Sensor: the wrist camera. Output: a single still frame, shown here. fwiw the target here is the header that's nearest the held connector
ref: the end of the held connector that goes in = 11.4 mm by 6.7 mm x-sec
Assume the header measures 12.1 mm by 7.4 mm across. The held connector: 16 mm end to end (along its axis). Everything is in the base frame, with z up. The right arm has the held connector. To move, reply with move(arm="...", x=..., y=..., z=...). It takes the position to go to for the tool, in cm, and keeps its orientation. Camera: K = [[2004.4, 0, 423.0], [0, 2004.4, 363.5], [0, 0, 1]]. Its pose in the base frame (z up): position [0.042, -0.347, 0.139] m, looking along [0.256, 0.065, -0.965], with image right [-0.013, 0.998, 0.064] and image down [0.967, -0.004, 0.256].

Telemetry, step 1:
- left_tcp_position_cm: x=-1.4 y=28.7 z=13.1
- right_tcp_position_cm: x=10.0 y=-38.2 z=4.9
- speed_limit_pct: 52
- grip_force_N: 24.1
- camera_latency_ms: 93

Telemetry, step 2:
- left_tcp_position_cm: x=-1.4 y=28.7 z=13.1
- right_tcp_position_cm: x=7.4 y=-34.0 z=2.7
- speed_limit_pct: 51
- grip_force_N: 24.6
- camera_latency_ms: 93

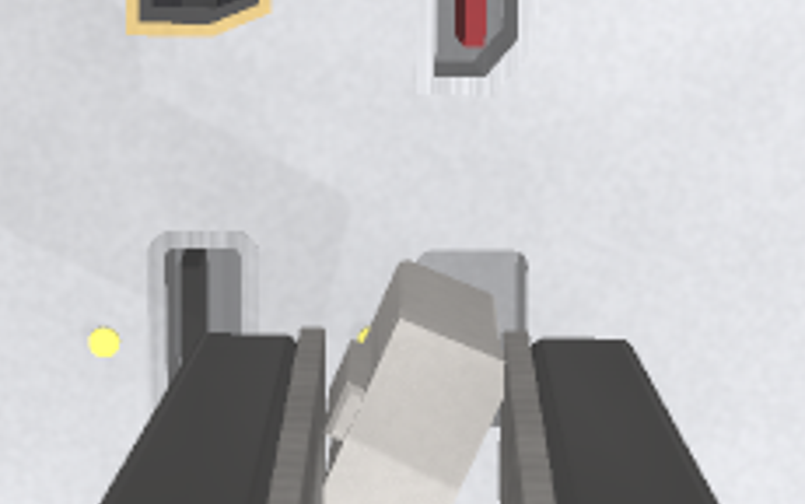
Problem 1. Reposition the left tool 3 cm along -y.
move(arm="left", x=-1.4, y=25.7, z=13.1)
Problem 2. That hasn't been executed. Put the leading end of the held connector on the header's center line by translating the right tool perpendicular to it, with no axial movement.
move(arm="right", x=7.4, y=-33.6, z=2.7)
